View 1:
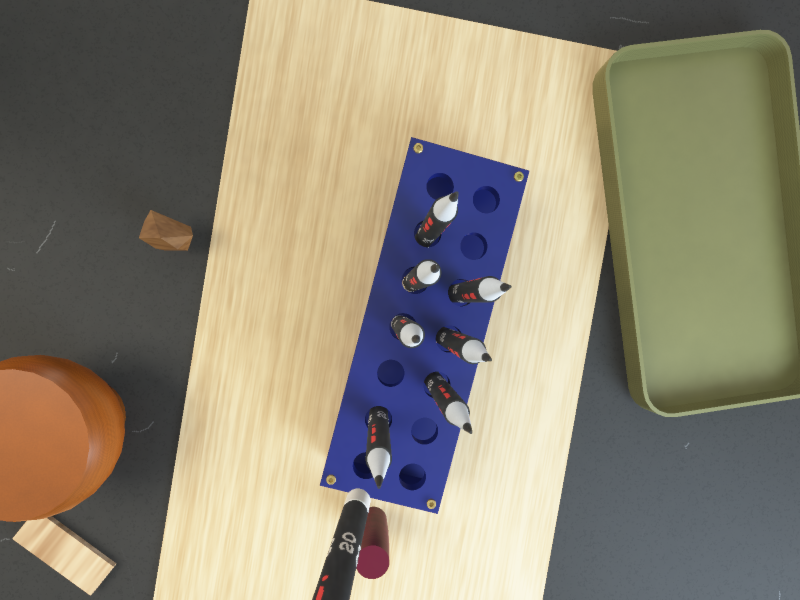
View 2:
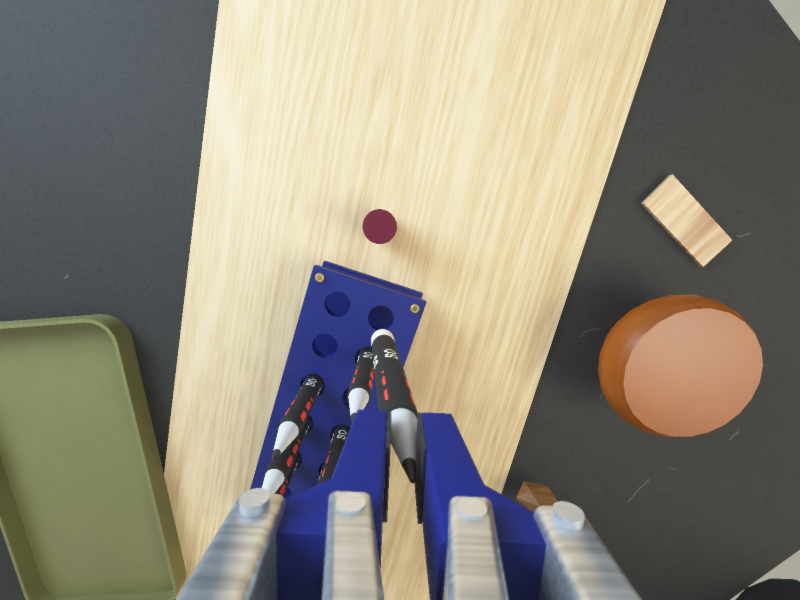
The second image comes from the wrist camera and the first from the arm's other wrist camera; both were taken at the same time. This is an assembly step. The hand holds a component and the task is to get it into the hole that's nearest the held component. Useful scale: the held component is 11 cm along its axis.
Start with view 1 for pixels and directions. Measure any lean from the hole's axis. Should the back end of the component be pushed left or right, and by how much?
Right, 5°

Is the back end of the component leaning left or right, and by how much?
Left, 5°

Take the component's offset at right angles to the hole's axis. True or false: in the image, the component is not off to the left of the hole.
False

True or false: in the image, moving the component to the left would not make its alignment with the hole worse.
False

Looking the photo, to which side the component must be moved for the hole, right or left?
Right

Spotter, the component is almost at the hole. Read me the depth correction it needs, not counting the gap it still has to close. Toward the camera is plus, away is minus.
-1 mm
